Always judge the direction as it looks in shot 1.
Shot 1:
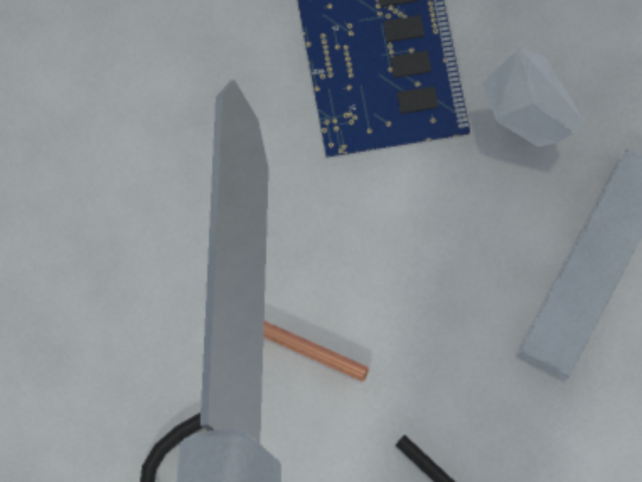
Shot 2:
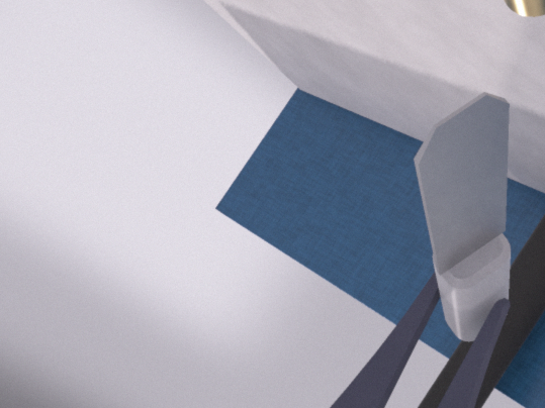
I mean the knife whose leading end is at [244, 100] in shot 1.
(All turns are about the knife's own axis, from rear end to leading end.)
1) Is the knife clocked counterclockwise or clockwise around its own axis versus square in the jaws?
Counterclockwise
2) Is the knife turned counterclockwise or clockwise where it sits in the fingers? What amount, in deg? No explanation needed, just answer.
Counterclockwise, 20°
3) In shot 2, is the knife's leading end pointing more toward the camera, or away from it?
Toward
